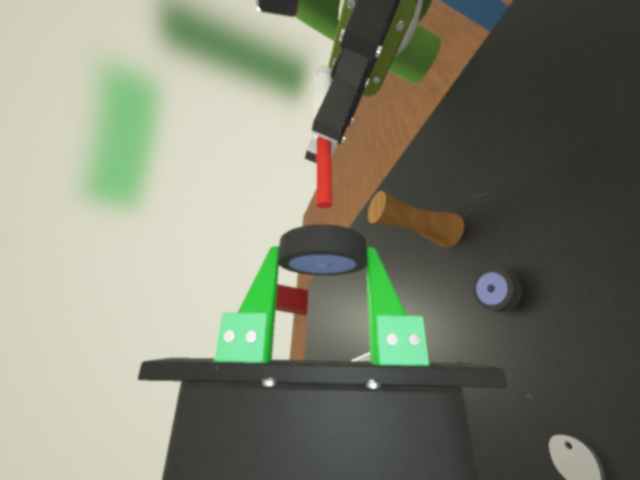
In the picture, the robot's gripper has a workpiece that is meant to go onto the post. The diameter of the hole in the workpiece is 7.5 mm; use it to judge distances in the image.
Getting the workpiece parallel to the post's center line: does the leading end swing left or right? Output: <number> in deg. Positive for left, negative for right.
1
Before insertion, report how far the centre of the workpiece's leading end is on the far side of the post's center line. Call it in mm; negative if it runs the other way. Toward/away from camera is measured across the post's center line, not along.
3.7
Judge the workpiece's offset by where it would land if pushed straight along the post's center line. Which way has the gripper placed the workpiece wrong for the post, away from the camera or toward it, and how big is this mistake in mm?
Away from the camera, 3.7 mm.
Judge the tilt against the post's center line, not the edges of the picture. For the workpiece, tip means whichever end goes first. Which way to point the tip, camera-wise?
Toward the camera.
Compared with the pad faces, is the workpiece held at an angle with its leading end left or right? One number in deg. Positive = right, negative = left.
0
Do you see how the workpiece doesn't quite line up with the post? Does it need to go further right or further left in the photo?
It needs to go further right.
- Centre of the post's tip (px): (324, 205)
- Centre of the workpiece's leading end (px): (322, 241)
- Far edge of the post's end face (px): (324, 208)
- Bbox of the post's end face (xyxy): [316, 201, 332, 208]
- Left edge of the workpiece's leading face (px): (280, 241)
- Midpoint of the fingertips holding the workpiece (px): (322, 248)
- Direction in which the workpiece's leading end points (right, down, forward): [0.02, -0.93, 0.37]
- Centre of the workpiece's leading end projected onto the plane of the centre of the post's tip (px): (322, 208)
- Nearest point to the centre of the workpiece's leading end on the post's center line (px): (324, 239)
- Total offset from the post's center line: 3.8 mm
